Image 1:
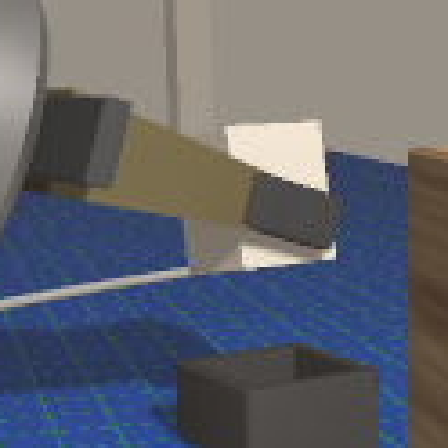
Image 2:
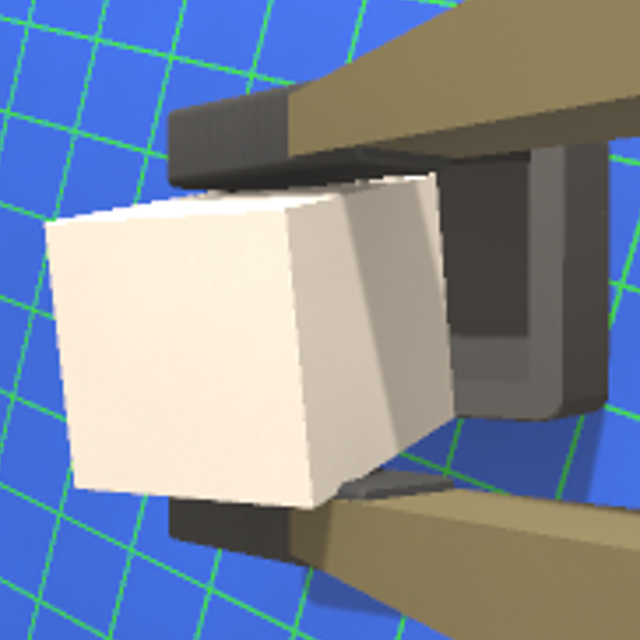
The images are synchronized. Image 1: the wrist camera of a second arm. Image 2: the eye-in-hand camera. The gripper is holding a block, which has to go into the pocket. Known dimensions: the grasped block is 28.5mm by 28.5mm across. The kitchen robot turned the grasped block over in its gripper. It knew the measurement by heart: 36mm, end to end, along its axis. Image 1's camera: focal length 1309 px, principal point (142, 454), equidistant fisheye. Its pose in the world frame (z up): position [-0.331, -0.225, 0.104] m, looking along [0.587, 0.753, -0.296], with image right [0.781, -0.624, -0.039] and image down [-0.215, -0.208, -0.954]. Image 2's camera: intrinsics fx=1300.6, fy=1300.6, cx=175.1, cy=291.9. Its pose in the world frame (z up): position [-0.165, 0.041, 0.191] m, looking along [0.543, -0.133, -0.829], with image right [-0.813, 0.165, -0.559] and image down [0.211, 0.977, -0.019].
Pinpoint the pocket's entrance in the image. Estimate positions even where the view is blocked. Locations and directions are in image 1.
(275, 365)
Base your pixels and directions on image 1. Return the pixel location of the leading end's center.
(261, 267)
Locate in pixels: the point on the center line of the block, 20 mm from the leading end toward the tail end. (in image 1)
(252, 192)
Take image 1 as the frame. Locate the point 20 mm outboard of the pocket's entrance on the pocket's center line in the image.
(274, 291)
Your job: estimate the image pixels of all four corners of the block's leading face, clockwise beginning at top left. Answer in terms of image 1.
(189, 275), (278, 264), (336, 258), (243, 269)
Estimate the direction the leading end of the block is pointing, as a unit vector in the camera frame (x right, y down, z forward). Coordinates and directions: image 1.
[0.12, 0.98, 0.14]
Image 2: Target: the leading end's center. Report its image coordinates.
(335, 298)
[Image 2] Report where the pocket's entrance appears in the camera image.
(415, 267)
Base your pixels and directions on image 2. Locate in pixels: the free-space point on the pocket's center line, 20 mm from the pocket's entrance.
(351, 262)
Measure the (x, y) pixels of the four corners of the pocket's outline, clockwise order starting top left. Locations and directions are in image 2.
(313, 158), (530, 144), (528, 388), (311, 379)
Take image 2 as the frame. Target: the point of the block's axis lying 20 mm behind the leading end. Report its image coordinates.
(253, 328)
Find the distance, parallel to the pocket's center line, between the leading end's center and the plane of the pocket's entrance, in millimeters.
26 mm
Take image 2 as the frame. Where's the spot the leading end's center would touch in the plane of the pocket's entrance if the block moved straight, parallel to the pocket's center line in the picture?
(420, 301)
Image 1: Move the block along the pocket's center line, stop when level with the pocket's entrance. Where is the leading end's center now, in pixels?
(263, 362)
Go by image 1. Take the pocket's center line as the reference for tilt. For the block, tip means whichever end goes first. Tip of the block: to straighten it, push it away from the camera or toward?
Away
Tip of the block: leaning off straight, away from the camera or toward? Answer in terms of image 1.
Toward
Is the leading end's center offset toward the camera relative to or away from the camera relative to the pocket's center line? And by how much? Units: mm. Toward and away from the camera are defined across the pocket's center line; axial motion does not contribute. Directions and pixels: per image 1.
Away, 4 mm
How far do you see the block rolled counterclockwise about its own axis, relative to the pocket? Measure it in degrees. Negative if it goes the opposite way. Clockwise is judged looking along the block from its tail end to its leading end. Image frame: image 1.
+1.0
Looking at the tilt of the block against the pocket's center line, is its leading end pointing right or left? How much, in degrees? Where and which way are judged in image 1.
Right, 5.7°
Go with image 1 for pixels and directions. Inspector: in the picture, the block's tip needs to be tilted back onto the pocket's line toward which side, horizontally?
Left
